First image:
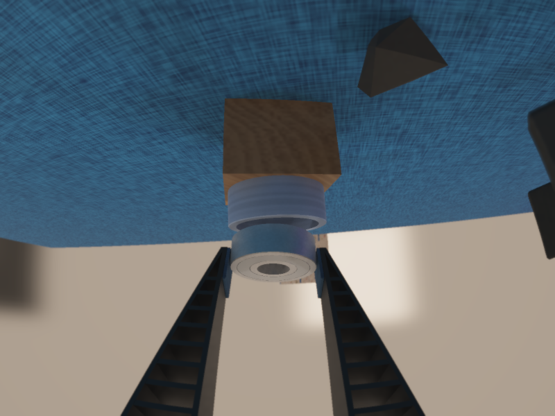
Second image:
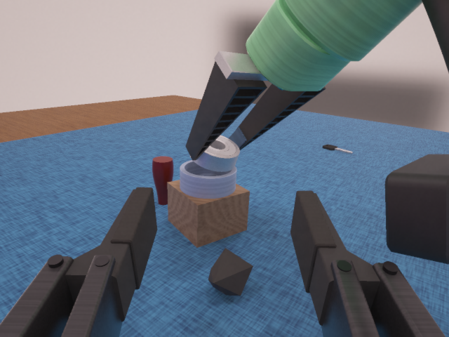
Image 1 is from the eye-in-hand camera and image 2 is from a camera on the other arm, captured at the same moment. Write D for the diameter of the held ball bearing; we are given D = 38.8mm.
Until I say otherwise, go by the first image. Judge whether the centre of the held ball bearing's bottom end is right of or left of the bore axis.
Left
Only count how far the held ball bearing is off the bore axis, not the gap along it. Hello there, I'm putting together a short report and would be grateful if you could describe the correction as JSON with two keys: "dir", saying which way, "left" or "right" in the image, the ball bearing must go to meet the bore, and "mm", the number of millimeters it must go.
{"dir": "right", "mm": 2}
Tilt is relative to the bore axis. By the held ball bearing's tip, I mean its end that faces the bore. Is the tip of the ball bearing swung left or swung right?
It's swung right.
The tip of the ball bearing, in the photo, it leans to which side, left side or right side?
right
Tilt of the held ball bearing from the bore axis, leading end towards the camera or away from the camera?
Away
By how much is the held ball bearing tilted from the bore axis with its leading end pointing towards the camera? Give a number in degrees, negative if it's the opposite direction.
-17.5
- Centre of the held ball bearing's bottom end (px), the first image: (273, 243)
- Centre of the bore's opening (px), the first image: (277, 226)
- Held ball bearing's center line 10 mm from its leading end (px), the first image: (273, 263)
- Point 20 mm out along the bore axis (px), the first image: (279, 268)
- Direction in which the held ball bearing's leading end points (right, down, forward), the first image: [0.00, -0.85, 0.52]
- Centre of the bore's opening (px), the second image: (208, 167)
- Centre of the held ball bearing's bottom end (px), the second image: (212, 158)
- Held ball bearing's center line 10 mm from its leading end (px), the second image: (215, 147)
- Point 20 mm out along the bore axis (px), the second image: (209, 144)
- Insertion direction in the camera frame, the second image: [-0.05, 0.94, 0.33]
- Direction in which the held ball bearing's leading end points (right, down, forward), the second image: [-0.28, 0.82, 0.49]
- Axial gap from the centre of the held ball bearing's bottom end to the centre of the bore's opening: 8 mm
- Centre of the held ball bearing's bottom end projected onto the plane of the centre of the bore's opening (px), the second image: (212, 167)
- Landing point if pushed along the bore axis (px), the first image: (272, 225)
